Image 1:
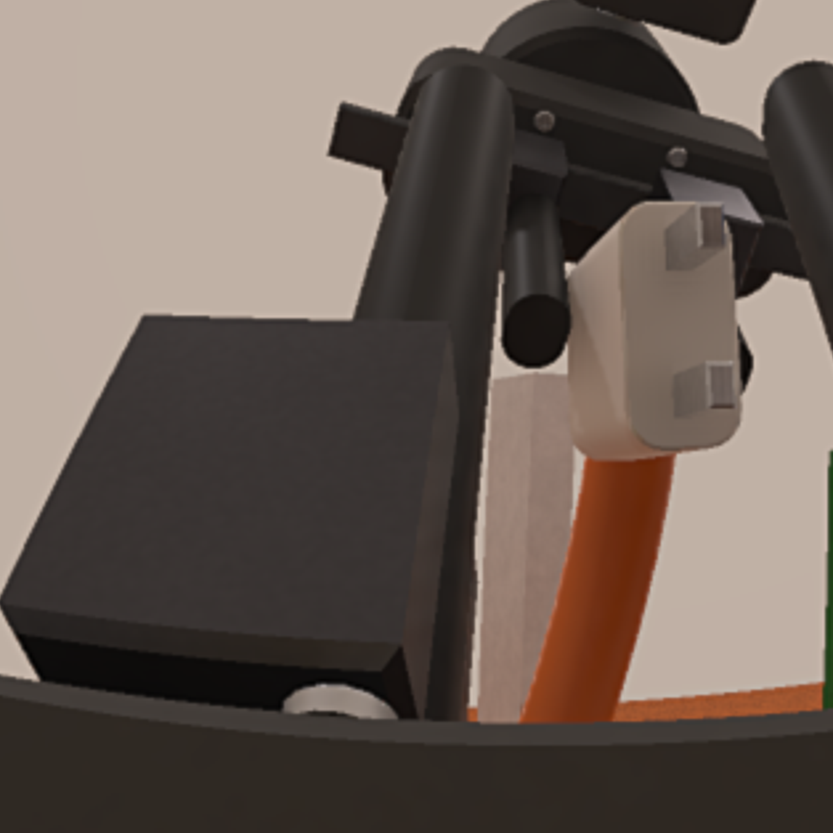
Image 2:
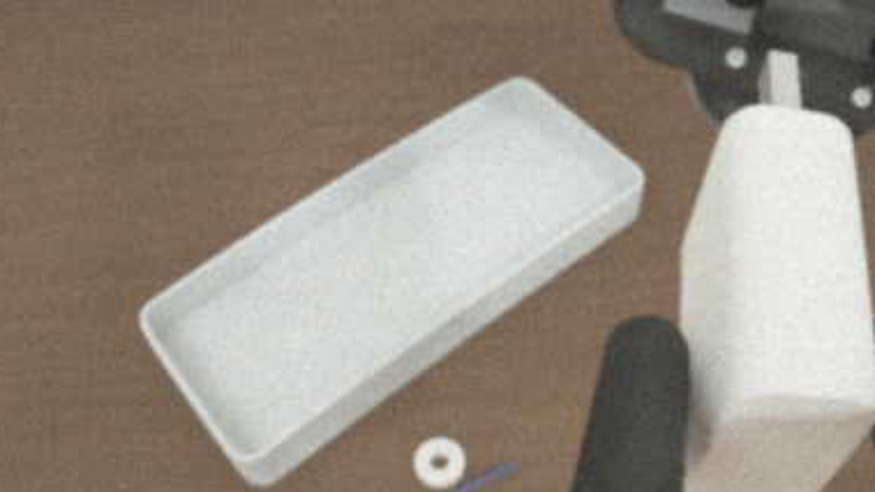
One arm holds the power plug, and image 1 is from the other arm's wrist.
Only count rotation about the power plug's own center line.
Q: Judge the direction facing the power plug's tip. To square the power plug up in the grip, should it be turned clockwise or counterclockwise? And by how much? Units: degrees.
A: Clockwise, 13.8 deg
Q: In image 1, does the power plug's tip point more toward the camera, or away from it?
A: Toward
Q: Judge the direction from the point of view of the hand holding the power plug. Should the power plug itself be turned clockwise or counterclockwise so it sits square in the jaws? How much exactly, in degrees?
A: Counterclockwise, 13.8 deg
